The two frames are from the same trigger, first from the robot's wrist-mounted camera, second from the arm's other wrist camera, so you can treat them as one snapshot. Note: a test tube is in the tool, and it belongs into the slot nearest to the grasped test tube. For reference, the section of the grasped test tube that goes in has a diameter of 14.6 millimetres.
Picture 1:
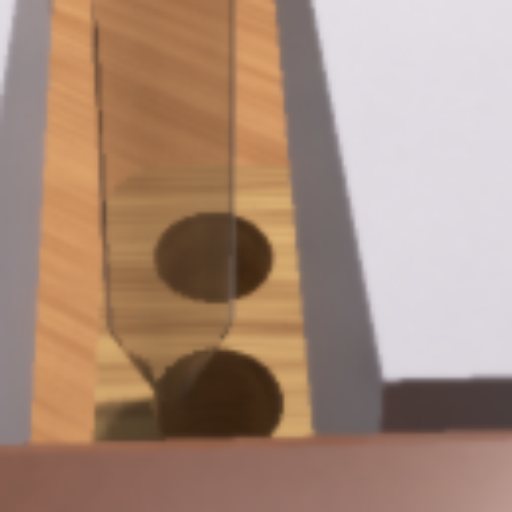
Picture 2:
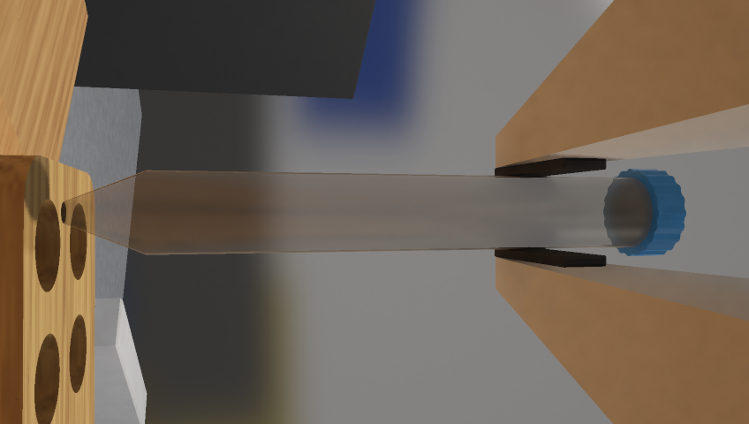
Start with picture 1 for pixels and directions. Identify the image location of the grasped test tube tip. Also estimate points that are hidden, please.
[170, 389]
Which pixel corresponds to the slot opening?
[217, 401]
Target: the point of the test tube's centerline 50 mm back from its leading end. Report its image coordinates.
[164, 55]
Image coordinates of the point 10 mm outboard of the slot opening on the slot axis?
[217, 342]
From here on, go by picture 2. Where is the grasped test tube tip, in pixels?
[63, 212]
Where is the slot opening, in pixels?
[48, 245]
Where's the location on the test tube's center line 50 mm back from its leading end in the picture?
[356, 212]
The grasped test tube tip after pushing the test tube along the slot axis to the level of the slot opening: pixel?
[48, 212]
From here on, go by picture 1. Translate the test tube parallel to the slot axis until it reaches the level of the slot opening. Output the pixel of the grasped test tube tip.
[171, 402]
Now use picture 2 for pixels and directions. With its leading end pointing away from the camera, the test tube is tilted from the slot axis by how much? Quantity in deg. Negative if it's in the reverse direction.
0.0
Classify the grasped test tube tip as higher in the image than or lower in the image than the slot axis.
Higher
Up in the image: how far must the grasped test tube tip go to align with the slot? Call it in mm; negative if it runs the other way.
-5.5
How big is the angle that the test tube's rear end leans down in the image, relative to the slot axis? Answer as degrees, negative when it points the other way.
0.0
